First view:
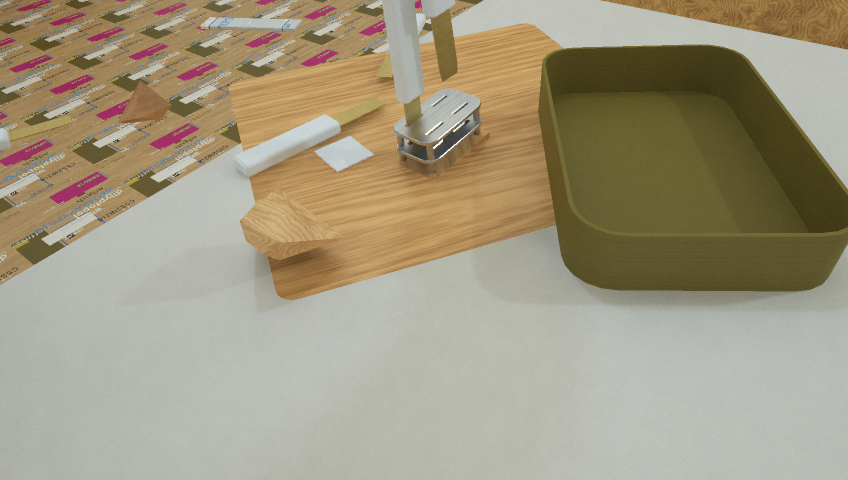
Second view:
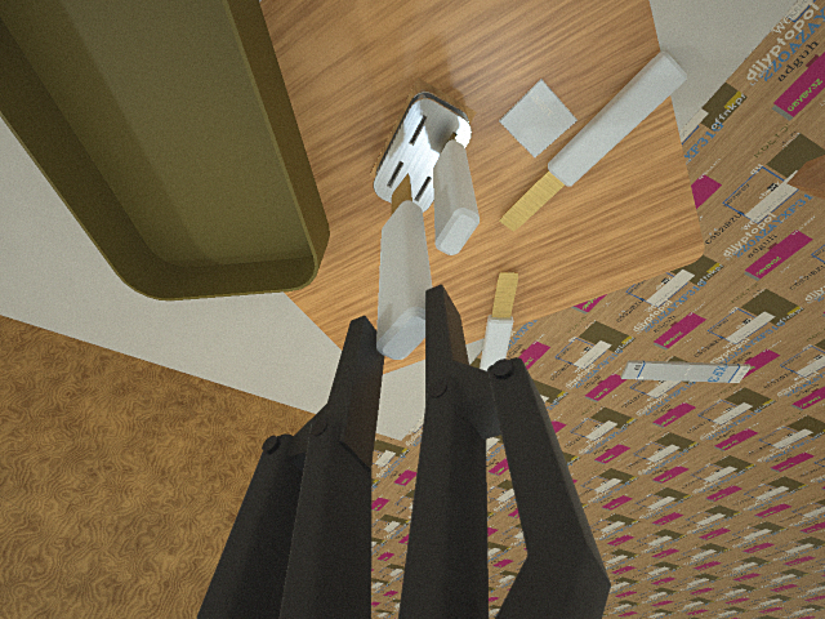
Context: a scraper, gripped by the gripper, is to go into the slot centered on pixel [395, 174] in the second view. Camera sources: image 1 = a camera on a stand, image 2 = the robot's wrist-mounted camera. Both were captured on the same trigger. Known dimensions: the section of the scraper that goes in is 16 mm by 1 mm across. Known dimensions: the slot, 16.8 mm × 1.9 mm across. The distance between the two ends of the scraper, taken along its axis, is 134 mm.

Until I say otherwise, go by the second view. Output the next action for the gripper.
Tilt the scraper's rear end 3° left and 3° away from the camera, pivoting on its tip. Turn it 9° counterclockwise, as seen from its rear end. Shift the scraper 3.6 mm left and 7.3 mm away from the camera. Then push it straight in.
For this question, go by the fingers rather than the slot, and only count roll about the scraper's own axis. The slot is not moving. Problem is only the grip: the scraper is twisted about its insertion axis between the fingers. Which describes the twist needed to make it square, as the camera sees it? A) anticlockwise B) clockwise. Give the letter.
B
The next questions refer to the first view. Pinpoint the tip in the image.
[449, 77]
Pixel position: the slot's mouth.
[460, 107]
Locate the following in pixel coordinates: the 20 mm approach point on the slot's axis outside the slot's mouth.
[458, 83]
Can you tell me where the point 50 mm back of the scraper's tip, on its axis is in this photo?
[439, 8]
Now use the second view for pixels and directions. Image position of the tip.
[400, 183]
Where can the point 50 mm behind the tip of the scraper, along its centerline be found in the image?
[401, 222]
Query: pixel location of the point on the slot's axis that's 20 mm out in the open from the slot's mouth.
[393, 188]
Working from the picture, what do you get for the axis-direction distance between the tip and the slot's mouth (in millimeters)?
29.1 mm
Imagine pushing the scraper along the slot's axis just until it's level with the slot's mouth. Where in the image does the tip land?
[402, 164]
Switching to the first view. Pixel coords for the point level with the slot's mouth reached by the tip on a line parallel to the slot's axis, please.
[452, 112]
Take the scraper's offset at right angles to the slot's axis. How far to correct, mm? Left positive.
-5.9 mm
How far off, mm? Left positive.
5.9 mm
